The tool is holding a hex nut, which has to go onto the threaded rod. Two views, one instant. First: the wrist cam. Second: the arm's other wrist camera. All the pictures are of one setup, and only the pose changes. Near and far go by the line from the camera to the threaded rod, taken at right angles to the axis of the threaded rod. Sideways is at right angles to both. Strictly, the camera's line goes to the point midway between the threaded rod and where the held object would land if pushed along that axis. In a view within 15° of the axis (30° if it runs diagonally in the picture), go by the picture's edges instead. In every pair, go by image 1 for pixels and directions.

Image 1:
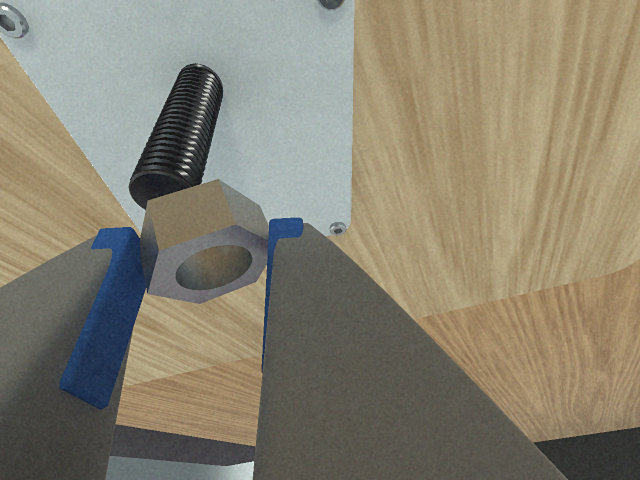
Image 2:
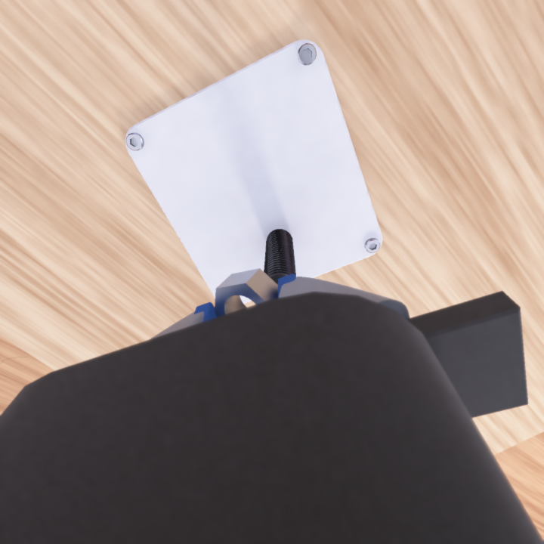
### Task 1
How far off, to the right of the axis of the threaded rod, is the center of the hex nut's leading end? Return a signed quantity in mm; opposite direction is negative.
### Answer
7.5
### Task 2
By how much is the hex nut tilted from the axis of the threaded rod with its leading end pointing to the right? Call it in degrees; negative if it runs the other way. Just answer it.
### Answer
-21
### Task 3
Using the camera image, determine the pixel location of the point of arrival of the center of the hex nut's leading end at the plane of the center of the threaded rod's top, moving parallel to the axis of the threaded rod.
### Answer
(205,204)

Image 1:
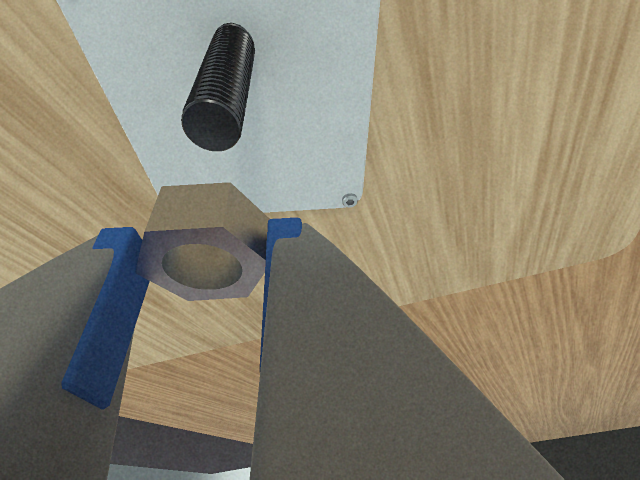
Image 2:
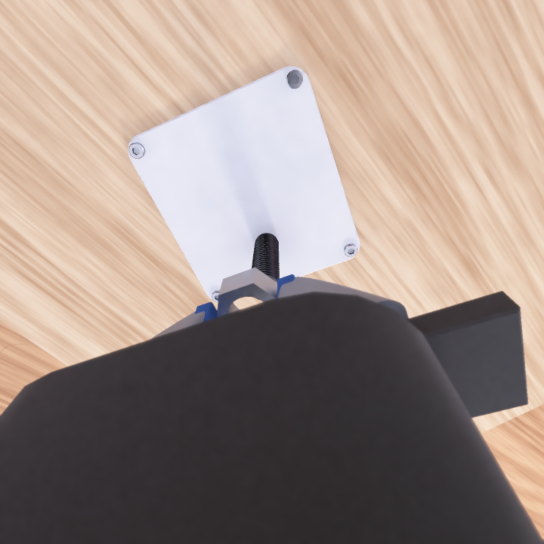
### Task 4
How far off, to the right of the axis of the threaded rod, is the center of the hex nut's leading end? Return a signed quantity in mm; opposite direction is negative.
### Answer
4.2
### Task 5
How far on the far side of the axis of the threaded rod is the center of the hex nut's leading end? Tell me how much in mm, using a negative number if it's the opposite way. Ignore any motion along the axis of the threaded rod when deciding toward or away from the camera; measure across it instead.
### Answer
7.6
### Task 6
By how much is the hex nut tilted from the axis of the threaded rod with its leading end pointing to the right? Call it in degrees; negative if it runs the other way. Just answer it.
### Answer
0
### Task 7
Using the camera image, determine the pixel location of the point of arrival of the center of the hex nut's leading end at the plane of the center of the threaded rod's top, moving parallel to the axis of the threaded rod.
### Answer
(224,163)

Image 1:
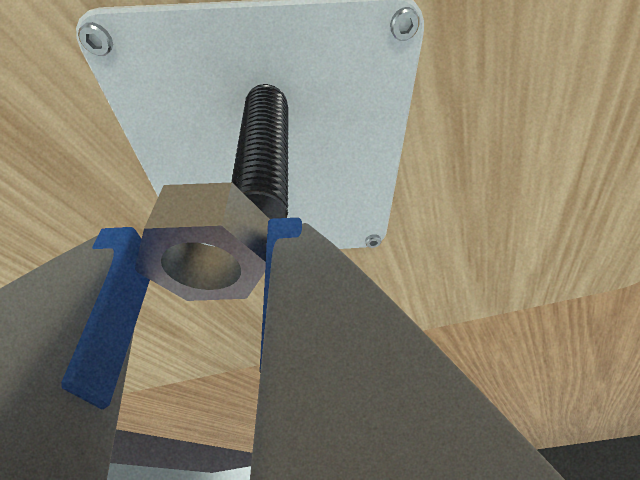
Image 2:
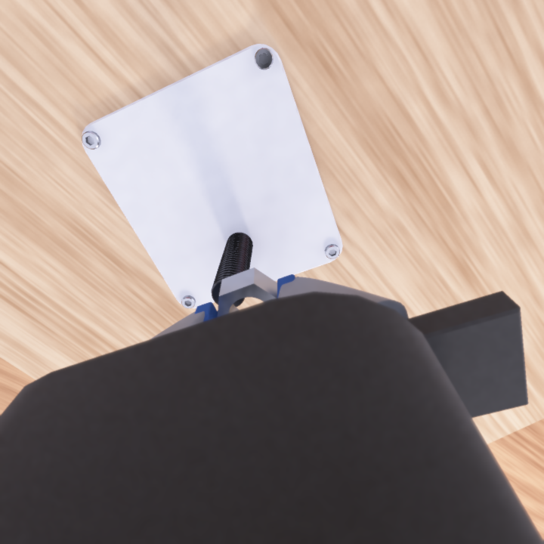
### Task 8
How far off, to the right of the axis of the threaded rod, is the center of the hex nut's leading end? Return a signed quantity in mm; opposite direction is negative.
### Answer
-7.8
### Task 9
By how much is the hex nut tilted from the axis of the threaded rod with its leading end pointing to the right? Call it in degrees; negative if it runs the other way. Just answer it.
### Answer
2
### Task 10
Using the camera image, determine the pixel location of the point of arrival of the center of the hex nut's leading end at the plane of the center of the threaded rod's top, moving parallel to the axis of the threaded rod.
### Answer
(216,211)
